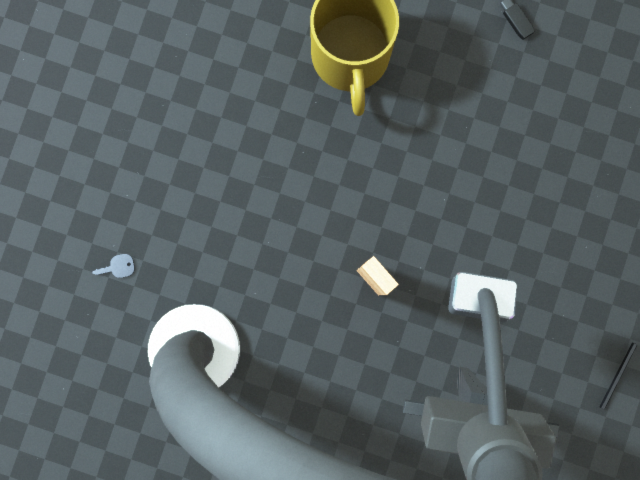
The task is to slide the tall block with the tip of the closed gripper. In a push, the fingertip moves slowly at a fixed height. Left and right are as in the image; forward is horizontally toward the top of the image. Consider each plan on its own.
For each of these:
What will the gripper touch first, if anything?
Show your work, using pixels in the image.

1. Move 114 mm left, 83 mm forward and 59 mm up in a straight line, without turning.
Path of the gripper's tip: (462, 374) to (347, 288)
Height above the table: 38 mm to 97 mm
Nothing is in the way.
Answer: Nothing

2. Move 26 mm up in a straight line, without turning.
Path of the gripper's tip: (462, 374) to (466, 376)
Height above the table: 38 mm to 64 mm
Nothing is in the way.
Answer: Nothing

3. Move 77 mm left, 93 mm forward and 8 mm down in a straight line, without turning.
Path of the gripper's tip: (462, 374) to (382, 278)
Height above the table: 38 mm to 30 mm
After 103 mm, a finger hits the tall block at (391, 285).
Answer: The tall block

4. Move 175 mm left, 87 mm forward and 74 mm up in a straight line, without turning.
Path of the gripper's tip: (462, 374) to (278, 282)
Height above the table: 38 mm to 113 mm
Nothing is in the way.
Answer: Nothing
